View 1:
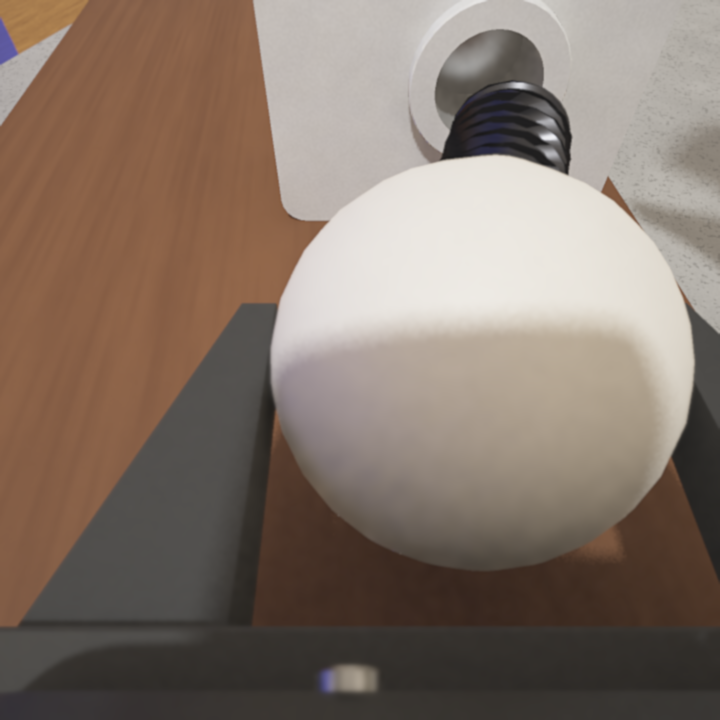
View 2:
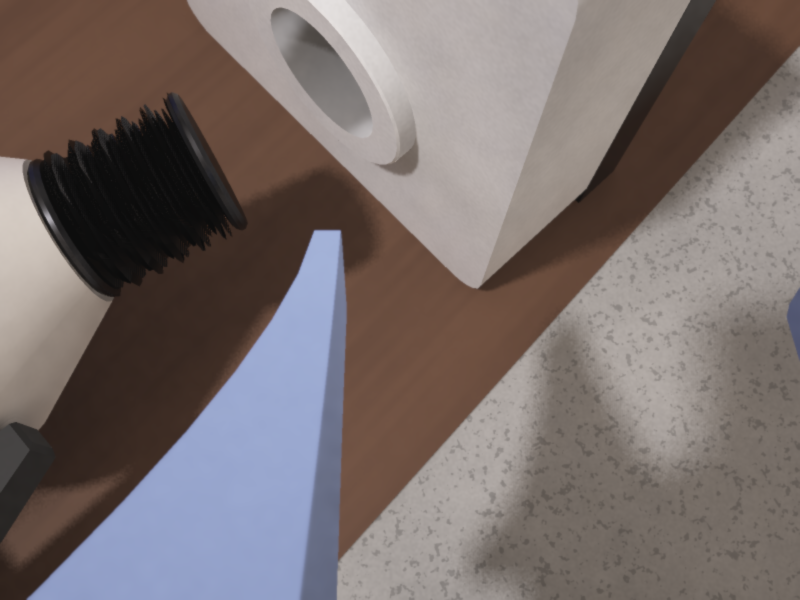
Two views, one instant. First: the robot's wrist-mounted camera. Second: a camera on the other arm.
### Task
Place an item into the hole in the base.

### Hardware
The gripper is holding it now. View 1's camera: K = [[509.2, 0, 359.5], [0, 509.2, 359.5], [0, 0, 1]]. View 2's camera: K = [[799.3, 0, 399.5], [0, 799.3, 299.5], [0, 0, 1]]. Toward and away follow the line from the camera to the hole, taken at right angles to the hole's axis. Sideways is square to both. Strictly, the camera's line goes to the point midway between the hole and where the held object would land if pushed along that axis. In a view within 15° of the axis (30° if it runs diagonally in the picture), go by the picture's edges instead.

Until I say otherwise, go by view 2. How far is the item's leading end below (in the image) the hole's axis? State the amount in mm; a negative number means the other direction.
-0.1

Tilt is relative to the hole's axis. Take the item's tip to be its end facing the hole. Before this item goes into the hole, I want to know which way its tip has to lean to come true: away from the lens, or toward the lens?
Away from the lens

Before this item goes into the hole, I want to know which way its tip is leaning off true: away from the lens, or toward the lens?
Toward the lens

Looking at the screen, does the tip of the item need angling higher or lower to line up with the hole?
Higher

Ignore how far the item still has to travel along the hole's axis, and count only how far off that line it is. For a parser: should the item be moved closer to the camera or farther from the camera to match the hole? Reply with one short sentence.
It should be moved farther from the camera.
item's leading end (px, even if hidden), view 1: [508, 137]
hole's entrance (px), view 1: [488, 89]
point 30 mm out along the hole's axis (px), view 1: [510, 155]
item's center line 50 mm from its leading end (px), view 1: [474, 313]
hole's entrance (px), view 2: [321, 75]
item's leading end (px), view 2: [213, 160]
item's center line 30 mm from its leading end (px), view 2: [48, 242]
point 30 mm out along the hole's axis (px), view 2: [186, 182]
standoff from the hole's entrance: 24.2 mm
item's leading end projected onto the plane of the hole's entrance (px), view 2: [322, 74]
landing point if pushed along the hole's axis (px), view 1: [490, 85]

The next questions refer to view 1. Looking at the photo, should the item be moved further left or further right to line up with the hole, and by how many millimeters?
Further left, 0.8 mm
